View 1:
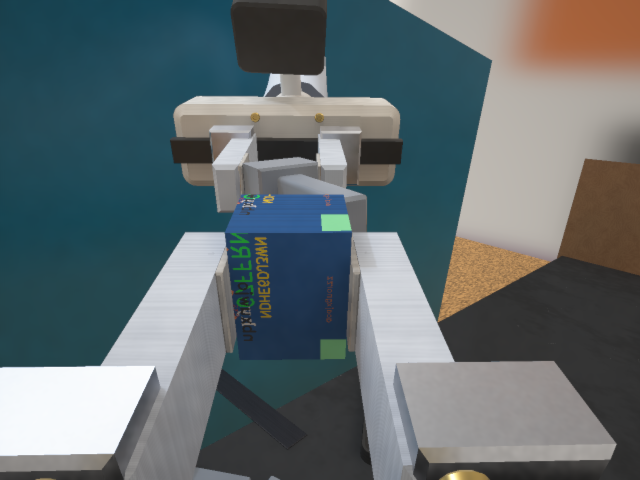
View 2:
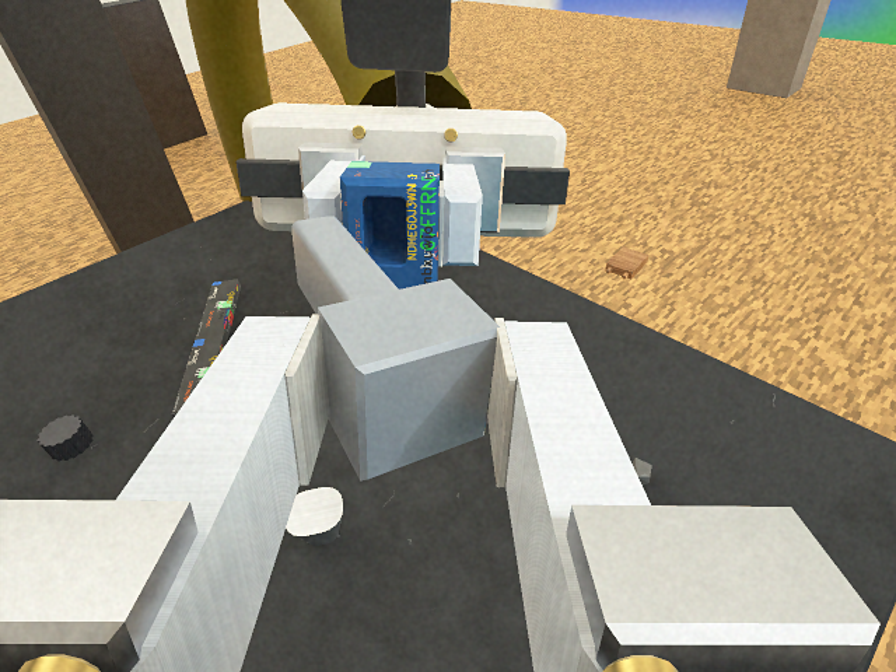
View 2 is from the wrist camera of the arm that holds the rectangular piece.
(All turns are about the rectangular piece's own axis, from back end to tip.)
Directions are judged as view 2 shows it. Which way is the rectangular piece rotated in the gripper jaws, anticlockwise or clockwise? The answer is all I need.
clockwise
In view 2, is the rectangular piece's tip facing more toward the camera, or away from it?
away
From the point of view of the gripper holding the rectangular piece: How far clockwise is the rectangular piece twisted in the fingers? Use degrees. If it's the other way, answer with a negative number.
+2.2
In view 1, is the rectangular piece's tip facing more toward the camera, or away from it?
toward
